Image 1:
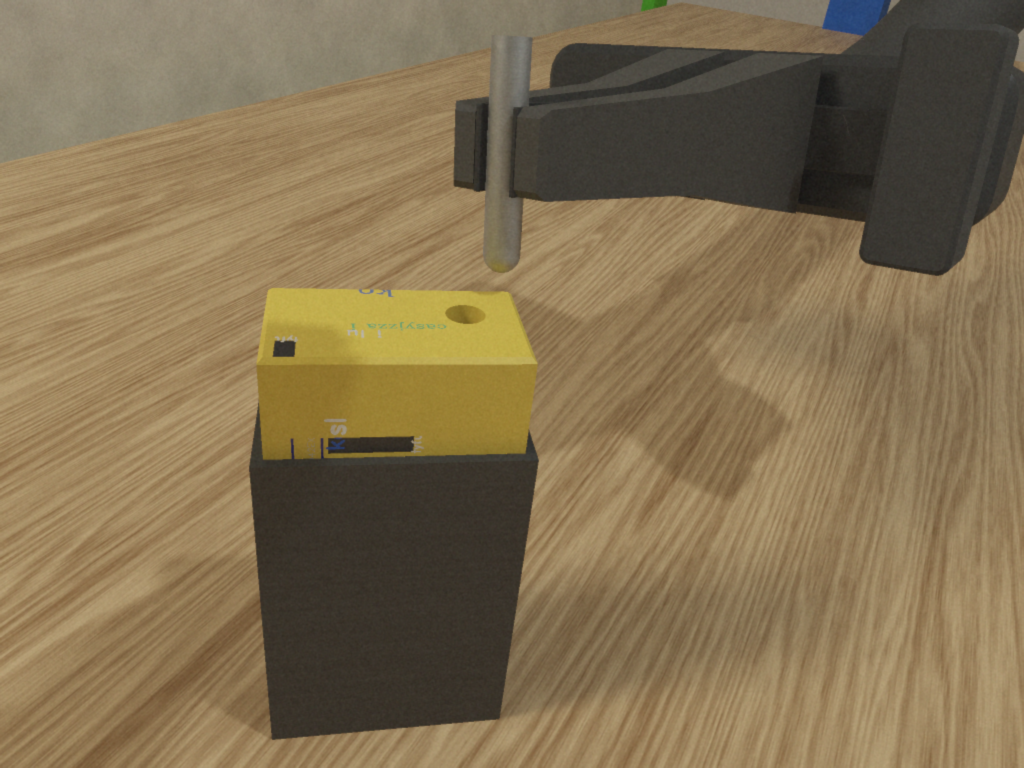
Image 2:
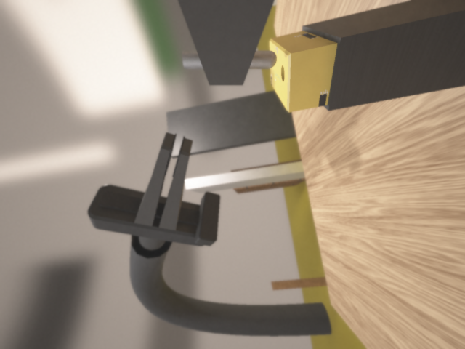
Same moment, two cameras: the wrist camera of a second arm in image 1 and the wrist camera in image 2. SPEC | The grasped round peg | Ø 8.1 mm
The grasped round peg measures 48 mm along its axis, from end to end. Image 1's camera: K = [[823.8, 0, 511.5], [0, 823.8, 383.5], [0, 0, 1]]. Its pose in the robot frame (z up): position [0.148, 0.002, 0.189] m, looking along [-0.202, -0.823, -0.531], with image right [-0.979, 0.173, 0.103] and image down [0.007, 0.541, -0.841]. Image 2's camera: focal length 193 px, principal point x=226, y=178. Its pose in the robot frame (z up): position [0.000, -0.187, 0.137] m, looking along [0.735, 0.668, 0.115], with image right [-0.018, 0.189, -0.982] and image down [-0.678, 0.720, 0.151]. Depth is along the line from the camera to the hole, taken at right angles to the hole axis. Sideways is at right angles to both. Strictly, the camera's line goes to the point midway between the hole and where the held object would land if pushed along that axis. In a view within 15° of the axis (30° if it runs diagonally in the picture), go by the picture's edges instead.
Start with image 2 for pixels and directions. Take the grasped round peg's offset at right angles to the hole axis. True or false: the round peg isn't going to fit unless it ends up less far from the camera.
False

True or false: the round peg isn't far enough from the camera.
True

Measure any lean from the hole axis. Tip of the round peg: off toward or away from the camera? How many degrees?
Away, 2°

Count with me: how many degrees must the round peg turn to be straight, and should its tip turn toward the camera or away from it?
2 degrees, toward the camera.

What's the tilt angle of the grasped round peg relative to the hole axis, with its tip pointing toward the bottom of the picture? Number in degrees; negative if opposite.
11

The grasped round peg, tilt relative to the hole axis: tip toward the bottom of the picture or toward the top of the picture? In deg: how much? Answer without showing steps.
down, 11 degrees
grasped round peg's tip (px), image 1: x=500, y=272
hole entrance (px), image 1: x=465, y=314
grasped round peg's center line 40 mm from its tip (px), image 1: x=510, y=77
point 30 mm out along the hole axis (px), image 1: x=477, y=174
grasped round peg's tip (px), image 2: x=276, y=59
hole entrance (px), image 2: x=282, y=73
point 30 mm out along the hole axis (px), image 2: x=231, y=84
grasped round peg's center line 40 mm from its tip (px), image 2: x=198, y=59
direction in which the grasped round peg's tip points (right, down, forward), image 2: [1.00, 0.00, 0.00]
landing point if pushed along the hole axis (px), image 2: x=286, y=57
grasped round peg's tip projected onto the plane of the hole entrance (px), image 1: x=498, y=293
